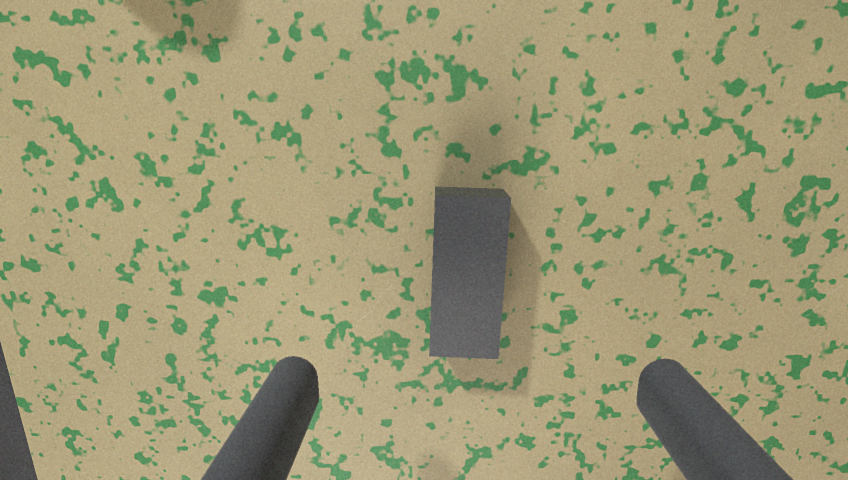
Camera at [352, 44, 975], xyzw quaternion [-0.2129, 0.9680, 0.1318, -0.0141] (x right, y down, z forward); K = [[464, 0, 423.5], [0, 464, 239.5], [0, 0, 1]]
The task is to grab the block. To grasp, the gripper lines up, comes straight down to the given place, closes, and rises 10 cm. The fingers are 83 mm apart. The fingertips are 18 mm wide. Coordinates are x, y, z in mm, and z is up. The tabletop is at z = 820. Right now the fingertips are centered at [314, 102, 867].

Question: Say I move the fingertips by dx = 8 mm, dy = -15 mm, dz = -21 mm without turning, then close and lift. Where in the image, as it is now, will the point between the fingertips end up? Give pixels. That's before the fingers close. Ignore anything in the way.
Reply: [469, 296]

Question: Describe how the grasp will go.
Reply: The fingers miss it, and close on air.

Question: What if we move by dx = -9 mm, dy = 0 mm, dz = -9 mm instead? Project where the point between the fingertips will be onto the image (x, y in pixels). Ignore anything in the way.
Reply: [501, 378]

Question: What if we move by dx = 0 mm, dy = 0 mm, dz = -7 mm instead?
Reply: [474, 370]

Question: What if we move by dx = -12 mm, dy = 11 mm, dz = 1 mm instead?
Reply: [499, 433]
